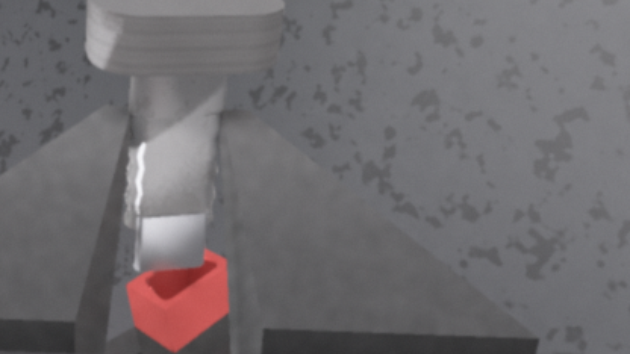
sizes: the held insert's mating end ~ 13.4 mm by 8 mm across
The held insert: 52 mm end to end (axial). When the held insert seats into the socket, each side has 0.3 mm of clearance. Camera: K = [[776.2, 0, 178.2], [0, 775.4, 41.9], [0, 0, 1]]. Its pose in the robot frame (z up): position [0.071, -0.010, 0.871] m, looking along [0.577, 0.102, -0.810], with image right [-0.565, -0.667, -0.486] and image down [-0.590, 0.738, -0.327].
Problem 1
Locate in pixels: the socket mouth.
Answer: (179, 273)
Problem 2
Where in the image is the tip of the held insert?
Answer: (165, 257)
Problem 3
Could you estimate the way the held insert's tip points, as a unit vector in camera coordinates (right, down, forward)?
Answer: [-0.07, 0.93, 0.35]
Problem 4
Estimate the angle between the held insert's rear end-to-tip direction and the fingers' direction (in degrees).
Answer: 89°
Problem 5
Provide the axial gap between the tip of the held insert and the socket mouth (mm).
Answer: 5.1 mm
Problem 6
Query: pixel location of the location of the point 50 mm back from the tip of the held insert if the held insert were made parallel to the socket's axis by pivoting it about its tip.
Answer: (117, 9)
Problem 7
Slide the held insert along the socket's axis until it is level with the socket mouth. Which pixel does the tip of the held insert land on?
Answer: (170, 279)
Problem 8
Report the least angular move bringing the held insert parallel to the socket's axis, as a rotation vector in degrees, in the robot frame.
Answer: [-9, 3, 10]
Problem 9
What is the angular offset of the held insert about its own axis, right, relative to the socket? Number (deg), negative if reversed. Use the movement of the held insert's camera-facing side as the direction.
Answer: -27
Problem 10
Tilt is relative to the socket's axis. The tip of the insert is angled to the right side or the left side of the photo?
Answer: It is angled to the left side.
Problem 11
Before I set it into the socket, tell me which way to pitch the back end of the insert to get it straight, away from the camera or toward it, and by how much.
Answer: Away from the camera by 4°
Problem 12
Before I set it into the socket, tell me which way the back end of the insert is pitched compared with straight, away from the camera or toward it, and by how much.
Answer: Toward the camera by 4°
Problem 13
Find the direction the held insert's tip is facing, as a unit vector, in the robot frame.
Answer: [-0.31, 0.77, -0.56]
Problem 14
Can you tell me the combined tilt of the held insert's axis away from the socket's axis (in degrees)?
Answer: 13°
